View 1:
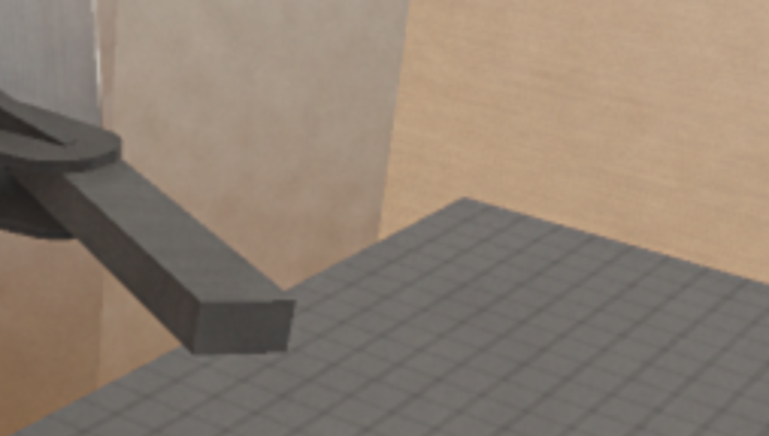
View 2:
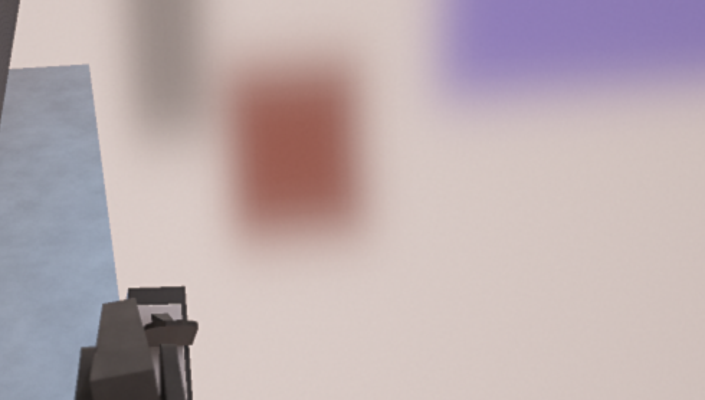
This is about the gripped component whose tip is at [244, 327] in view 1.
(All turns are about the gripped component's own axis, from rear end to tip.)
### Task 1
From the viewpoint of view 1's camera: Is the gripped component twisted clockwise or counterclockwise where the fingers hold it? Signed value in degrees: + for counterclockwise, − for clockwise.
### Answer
-9
